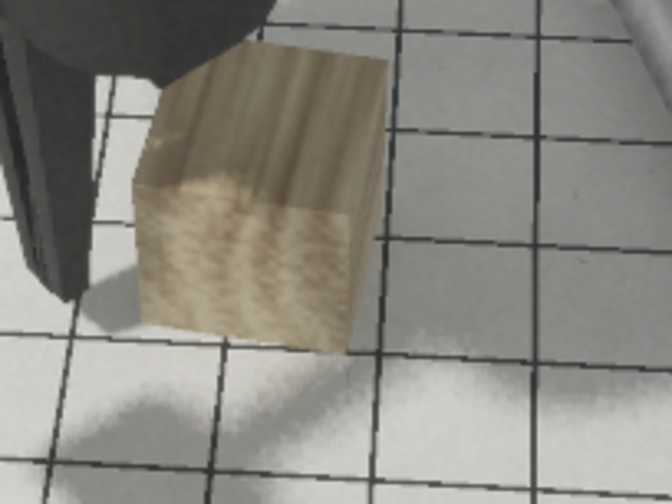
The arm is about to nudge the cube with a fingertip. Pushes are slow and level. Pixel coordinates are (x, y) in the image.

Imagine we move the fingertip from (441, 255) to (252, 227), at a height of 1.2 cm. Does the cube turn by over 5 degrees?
No
